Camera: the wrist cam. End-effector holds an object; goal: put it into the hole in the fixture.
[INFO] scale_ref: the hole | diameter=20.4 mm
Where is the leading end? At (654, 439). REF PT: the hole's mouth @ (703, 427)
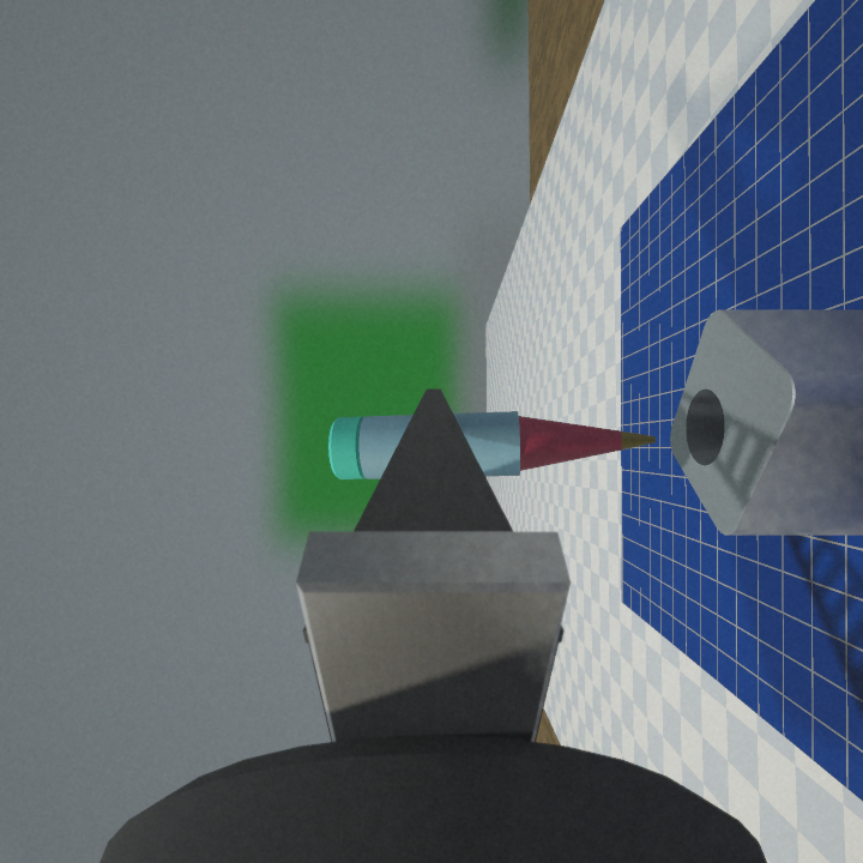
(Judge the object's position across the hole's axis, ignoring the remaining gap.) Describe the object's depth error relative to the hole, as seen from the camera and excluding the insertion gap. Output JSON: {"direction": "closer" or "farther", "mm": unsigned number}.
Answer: {"direction": "farther", "mm": 1.2}

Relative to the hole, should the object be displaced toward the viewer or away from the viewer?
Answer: Toward the viewer

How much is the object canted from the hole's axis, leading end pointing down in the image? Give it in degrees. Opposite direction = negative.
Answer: -2

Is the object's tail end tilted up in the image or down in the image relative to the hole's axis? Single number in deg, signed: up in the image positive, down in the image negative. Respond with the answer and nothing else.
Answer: -2

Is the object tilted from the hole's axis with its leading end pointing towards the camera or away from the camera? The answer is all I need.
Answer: towards

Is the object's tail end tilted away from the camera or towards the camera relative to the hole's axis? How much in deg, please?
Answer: away, 7°

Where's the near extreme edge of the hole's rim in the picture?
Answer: (724, 426)

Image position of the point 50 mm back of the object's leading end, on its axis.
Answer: (468, 444)

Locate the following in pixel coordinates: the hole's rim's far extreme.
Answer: (685, 427)

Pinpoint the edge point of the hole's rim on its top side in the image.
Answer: (704, 389)

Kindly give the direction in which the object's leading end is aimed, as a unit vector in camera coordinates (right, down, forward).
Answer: [0.99, -0.03, -0.12]

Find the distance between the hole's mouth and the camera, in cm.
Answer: 16.0 cm

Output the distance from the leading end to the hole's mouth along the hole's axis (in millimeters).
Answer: 12.6 mm

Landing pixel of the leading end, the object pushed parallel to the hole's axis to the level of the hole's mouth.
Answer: (701, 439)
